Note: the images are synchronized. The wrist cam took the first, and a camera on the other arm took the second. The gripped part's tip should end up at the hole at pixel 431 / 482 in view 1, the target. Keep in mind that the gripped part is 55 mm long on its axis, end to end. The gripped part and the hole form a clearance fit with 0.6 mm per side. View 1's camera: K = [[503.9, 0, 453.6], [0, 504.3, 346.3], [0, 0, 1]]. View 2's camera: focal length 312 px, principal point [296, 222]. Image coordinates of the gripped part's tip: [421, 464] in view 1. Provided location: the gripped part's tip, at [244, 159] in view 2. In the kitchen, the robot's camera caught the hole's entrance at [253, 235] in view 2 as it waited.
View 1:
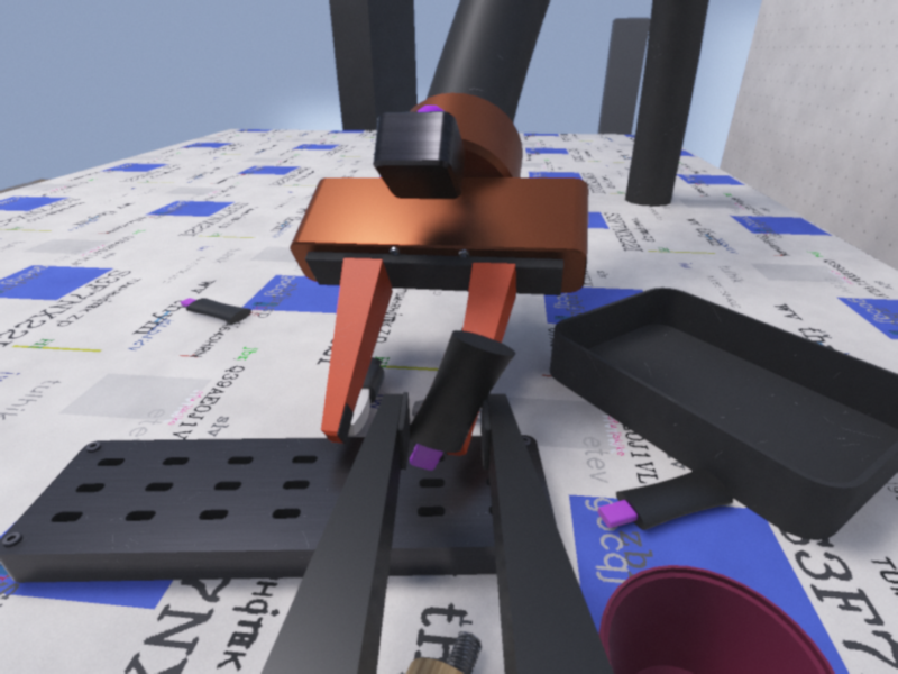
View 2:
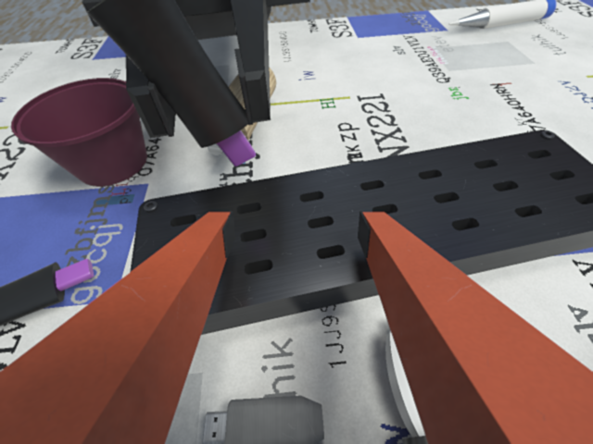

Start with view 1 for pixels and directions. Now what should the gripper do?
Tilt the gripped part's tail end 21° to the left and 6° further from the camera, pivoting on its tip. Move the gripped part 3 mm to the right and 15 mm further from the camera. Then guide it straight in.

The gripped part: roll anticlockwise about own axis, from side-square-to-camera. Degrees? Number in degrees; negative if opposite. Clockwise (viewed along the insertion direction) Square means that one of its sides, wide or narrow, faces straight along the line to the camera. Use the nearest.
17

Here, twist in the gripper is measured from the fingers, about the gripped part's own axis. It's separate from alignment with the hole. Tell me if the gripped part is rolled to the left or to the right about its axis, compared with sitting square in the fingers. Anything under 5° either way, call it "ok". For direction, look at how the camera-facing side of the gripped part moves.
ok

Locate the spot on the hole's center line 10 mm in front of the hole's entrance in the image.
[431, 464]

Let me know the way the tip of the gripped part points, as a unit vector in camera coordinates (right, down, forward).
[-0.36, 0.76, 0.54]

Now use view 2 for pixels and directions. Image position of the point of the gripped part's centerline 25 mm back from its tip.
[201, 99]

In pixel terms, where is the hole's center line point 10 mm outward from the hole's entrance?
[249, 219]

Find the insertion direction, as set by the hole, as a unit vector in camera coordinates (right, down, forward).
[0.04, 0.62, 0.78]

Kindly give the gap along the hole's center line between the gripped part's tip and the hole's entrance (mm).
25 mm

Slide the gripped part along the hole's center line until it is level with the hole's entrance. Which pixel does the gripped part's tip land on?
[254, 205]

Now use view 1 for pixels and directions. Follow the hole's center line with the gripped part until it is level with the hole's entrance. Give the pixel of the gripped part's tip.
[424, 513]
